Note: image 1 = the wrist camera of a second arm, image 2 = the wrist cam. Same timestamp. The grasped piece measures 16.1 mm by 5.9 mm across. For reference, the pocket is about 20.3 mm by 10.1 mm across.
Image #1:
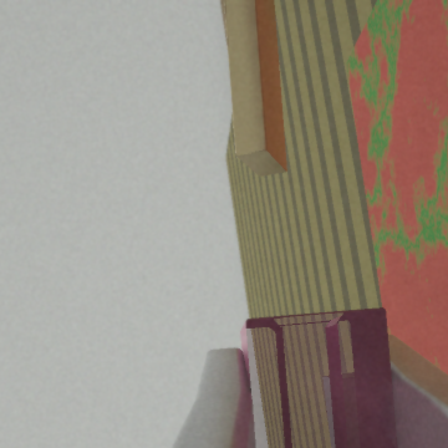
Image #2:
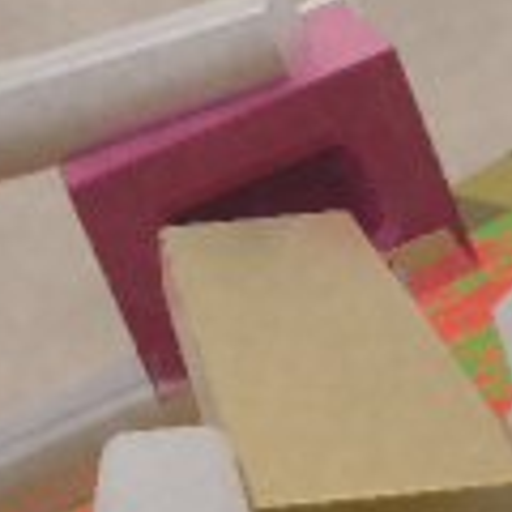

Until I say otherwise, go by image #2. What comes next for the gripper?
Turn the grasped piece 18° counterclockwise, as seen from its rear end. Move the grasped piece 4.9 mm right and 4.0 mm down in the image. Then slide it straight in.
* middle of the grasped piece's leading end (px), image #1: (262, 164)
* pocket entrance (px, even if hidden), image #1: (303, 319)
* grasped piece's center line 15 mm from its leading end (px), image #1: (256, 84)
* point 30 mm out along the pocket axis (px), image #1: (290, 162)
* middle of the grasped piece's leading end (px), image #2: (256, 253)
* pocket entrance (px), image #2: (276, 229)
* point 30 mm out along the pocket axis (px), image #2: (316, 301)
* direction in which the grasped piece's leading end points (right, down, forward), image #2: [-0.06, -0.29, 0.96]
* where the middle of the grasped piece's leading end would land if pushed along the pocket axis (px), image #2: (224, 189)
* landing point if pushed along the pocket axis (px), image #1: (275, 321)
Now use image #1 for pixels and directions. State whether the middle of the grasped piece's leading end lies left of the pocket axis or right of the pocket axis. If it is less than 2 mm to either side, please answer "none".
left
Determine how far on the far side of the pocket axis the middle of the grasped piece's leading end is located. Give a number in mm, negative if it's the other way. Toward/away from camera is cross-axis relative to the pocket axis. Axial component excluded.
-3.5
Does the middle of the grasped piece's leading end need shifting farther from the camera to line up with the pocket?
yes
